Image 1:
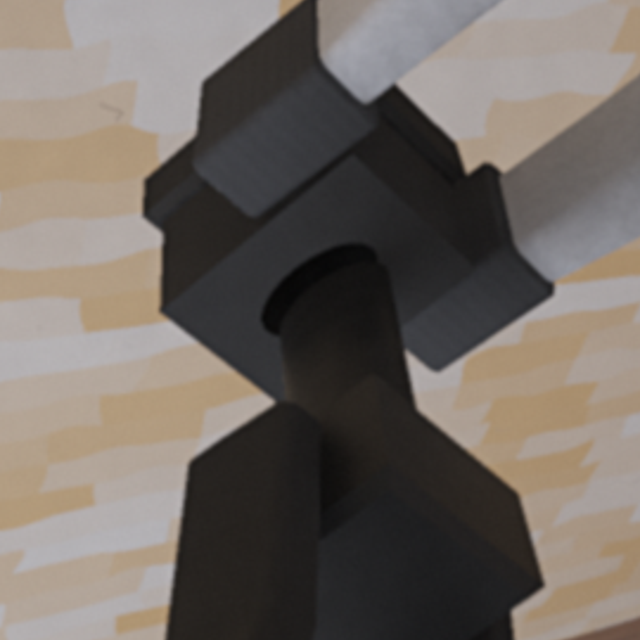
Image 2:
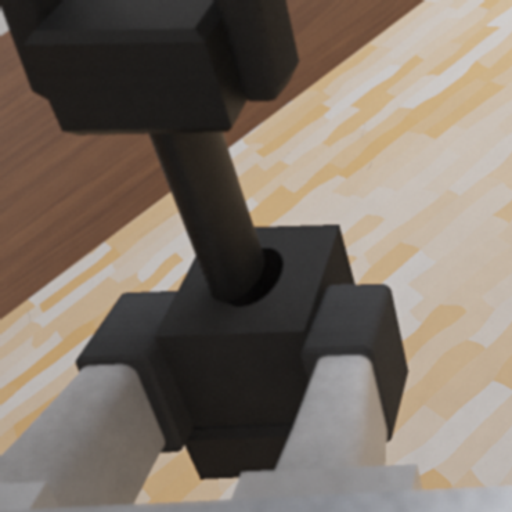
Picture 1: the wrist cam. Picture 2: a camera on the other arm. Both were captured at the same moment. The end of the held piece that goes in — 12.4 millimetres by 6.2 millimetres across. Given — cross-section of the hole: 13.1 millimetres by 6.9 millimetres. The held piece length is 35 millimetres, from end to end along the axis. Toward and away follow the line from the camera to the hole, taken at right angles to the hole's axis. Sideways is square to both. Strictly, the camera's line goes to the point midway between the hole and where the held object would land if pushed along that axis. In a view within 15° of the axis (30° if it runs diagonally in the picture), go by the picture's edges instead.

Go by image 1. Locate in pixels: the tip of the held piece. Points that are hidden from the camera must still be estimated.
(333, 302)
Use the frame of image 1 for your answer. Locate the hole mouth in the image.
(319, 290)
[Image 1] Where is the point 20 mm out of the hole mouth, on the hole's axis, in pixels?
(339, 439)
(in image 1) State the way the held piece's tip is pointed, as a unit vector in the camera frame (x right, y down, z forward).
[-0.13, -0.49, 0.86]
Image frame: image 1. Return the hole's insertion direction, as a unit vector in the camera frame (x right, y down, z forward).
[-0.13, -0.49, 0.86]
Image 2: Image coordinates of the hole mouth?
(253, 276)
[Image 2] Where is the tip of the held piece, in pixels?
(238, 276)
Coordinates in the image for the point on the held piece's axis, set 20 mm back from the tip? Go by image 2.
(187, 133)
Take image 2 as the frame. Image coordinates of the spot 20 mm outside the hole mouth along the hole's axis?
(204, 134)
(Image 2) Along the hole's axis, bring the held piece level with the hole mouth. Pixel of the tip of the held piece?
(238, 277)
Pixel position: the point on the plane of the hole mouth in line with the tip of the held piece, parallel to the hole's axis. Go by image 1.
(333, 301)
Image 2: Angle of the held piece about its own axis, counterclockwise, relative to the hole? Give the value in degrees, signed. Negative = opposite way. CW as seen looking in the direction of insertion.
0.0
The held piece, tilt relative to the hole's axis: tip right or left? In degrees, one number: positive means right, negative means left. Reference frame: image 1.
+0.1
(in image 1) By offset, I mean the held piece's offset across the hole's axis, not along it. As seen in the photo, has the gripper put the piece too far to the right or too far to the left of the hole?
It has put it too far to the right.
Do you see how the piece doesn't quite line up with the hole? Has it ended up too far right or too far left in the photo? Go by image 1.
It's ended up too far right.
